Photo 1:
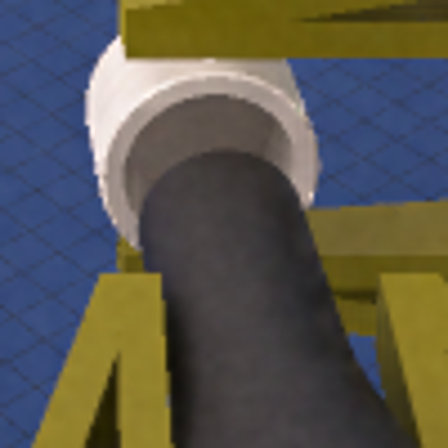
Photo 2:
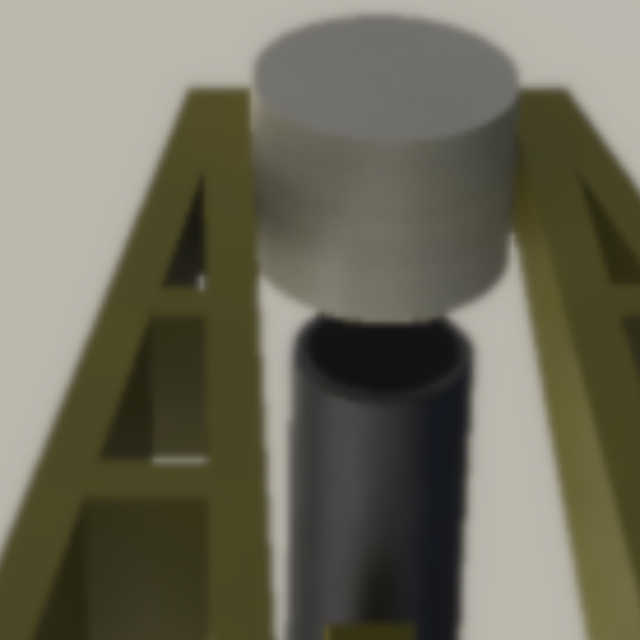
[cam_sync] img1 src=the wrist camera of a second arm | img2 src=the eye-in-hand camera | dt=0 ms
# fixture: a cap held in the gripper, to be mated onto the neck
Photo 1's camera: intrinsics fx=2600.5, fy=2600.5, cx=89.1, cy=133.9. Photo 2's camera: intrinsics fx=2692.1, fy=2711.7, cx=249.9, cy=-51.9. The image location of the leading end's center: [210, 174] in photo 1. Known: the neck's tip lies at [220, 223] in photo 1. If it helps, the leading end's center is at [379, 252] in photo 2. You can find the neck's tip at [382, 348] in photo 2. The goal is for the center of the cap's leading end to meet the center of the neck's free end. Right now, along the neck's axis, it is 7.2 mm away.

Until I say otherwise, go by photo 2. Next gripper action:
It's lined up and straight, so guide it straight on.
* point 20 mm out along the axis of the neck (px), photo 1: [188, 107]
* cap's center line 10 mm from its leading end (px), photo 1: [194, 117]
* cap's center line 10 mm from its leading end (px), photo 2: [384, 112]
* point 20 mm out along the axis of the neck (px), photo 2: [392, 71]
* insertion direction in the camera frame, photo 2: [-0.01, 0.90, 0.43]
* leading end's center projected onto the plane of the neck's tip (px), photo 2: [376, 349]
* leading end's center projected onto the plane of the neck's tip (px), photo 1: [222, 218]
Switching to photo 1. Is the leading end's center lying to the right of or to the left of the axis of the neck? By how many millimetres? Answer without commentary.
0.2 mm right
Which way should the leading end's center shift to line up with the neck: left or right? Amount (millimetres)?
0.2 mm left
